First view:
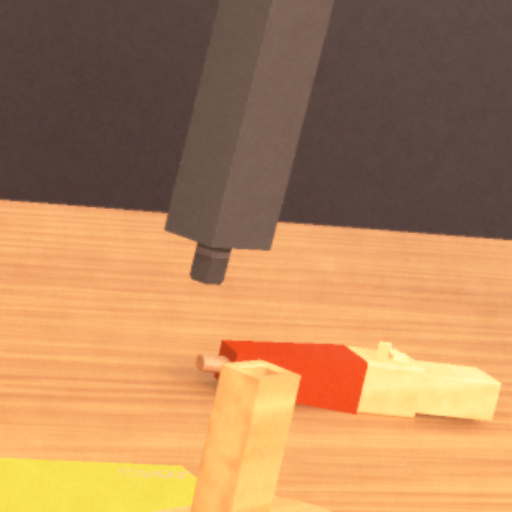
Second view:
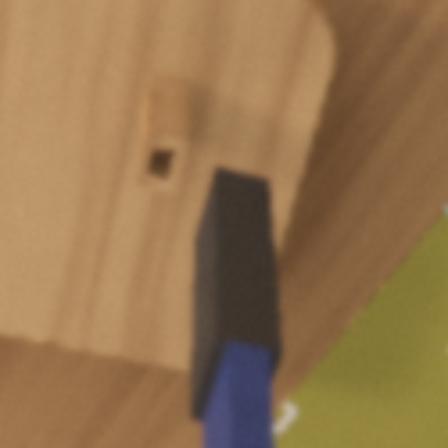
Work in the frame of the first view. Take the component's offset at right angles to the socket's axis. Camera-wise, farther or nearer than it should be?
Farther

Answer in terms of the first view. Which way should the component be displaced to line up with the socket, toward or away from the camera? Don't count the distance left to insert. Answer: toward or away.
toward

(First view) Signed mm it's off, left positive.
7.9 mm

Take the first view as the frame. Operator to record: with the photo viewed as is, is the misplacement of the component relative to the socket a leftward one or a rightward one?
Leftward

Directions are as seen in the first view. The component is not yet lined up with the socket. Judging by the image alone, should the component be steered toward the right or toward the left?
Toward the right

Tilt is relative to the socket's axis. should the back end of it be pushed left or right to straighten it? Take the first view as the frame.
left

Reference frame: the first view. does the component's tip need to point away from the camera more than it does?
yes
